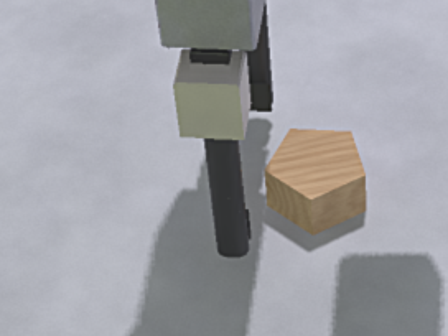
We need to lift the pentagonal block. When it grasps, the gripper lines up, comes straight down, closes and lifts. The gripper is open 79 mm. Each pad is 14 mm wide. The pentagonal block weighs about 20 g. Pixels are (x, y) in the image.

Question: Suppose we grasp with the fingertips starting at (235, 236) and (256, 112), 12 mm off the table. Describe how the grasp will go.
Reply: The fingers miss it, and close on air.
